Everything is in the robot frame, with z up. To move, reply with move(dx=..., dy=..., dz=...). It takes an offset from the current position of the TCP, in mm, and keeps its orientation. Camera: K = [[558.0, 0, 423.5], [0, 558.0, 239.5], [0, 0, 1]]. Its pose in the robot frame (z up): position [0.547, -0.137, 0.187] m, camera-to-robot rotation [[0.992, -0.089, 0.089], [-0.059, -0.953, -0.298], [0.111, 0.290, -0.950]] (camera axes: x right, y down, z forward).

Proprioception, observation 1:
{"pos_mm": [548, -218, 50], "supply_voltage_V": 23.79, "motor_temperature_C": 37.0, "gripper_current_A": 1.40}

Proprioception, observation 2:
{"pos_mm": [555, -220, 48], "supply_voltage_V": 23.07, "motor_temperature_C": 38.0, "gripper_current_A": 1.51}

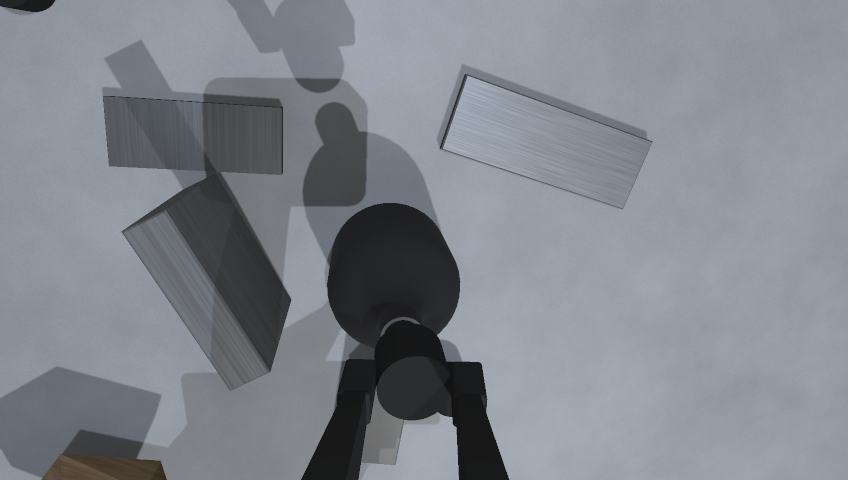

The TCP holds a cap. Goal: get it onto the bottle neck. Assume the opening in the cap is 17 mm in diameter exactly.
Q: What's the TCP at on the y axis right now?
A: -220
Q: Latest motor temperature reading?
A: 38.0 C
